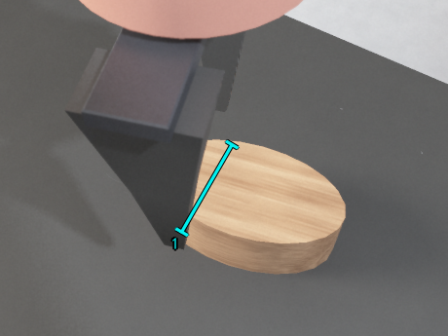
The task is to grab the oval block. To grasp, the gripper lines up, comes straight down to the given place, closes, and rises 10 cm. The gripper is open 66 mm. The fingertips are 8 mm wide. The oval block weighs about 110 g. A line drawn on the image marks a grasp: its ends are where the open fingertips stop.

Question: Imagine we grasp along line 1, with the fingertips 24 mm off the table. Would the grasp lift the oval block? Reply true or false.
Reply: true
